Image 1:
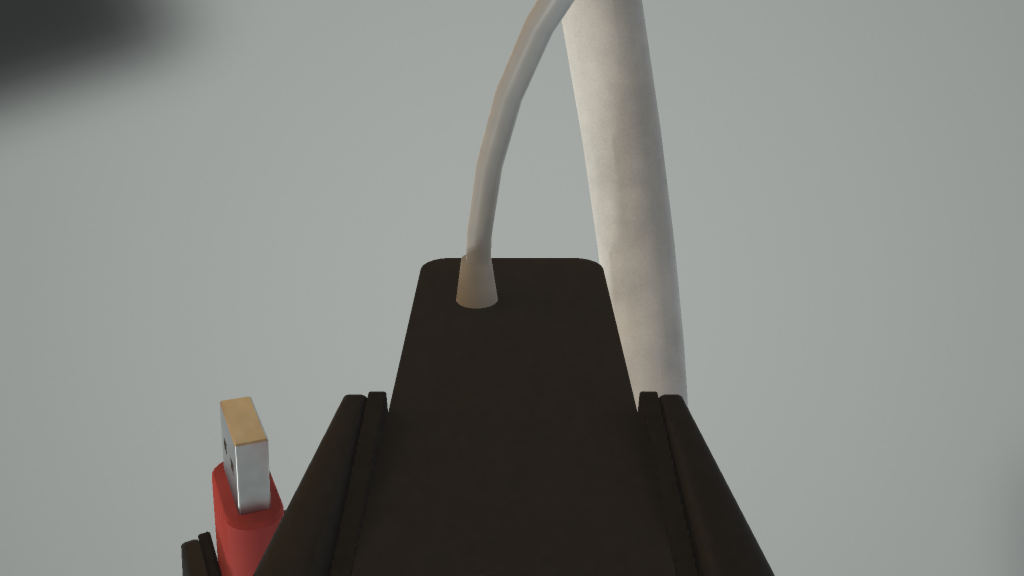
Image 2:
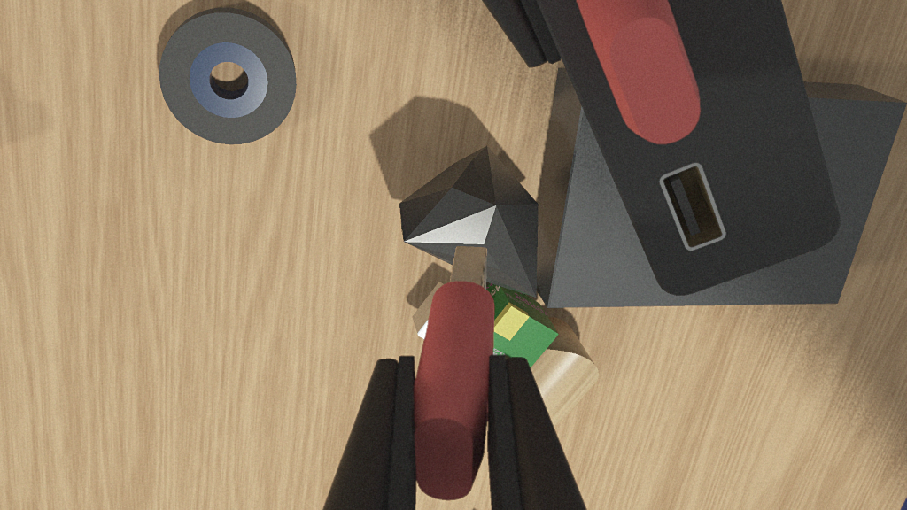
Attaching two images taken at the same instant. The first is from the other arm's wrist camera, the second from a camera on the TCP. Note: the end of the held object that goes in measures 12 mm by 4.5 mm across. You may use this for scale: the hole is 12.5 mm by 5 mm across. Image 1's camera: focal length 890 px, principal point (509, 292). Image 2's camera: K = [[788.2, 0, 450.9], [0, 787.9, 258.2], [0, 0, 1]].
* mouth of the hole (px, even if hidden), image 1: (478, 399)
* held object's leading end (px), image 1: (243, 419)
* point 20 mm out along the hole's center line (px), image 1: (480, 511)
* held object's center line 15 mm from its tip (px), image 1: (247, 504)
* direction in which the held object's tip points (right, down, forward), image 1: [0.08, -0.90, -0.42]
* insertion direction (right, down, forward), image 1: [0.00, -0.91, -0.42]
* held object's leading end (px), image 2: (471, 279)
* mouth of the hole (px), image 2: (693, 207)
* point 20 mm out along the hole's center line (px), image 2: (730, 288)
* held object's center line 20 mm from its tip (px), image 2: (457, 370)
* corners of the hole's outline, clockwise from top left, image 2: (662, 178), (697, 164), (723, 235), (689, 248)
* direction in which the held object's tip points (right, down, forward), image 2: [0.11, -0.56, 0.82]
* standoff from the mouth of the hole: 1 mm
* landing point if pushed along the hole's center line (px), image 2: (471, 274)
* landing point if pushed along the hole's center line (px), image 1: (242, 411)

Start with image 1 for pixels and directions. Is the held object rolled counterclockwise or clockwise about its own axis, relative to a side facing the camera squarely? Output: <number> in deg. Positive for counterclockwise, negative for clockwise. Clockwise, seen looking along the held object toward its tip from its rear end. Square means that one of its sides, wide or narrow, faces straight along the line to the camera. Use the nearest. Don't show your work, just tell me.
-9

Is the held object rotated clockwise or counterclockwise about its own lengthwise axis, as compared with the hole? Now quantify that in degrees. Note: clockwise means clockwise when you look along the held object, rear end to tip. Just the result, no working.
26° clockwise

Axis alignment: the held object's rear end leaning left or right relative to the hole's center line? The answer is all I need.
left

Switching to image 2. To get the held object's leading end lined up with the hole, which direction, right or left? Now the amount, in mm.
33 mm right
